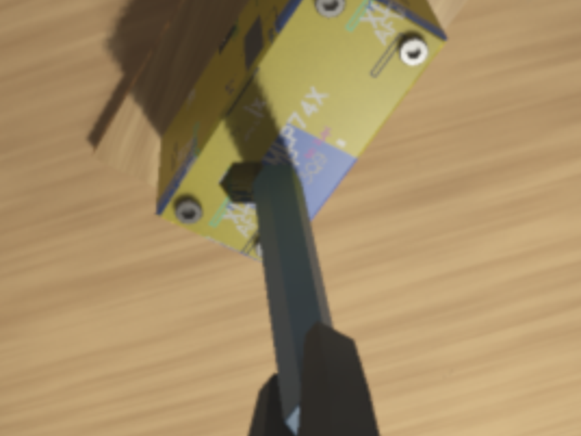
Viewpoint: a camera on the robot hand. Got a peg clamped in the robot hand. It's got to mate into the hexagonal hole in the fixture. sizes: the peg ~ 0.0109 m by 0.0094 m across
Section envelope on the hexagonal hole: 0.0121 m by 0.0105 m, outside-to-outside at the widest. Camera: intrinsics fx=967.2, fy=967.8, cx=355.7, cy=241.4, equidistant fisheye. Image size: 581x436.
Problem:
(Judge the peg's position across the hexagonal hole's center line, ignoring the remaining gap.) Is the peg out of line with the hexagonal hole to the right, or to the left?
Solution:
right
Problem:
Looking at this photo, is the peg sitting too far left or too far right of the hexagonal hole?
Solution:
It's sitting too far right.
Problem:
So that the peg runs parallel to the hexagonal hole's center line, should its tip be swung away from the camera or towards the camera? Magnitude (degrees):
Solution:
towards, 2°
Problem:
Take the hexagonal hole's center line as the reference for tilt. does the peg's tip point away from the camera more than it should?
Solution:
yes
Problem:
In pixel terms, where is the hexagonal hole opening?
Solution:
(246, 183)
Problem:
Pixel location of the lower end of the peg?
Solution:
(277, 182)
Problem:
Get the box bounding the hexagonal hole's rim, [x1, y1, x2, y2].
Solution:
[220, 162, 272, 203]
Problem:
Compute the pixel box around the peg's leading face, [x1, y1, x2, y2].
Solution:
[253, 163, 300, 201]
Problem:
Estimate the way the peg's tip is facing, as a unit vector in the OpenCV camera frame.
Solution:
[-0.15, -0.55, 0.82]
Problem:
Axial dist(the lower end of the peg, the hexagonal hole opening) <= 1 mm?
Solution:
yes
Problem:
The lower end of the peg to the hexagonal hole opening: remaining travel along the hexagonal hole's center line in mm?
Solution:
0 mm
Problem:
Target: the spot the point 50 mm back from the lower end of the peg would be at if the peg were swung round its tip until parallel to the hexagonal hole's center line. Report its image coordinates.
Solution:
(296, 335)
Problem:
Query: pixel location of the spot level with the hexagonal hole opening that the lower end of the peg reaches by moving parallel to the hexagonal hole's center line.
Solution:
(277, 181)
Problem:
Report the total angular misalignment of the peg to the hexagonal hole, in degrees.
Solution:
3°
